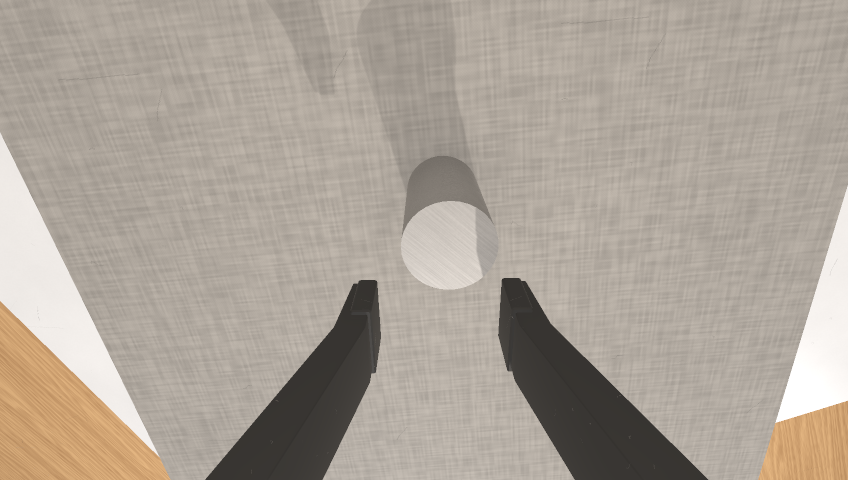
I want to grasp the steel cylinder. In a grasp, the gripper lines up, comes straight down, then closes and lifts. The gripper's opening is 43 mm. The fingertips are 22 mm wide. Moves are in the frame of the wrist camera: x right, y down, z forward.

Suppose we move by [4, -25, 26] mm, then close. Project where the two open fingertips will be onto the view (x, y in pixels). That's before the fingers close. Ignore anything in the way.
[395, 239] and [498, 237]

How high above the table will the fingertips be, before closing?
43 mm

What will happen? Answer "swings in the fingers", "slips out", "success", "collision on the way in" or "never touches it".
success
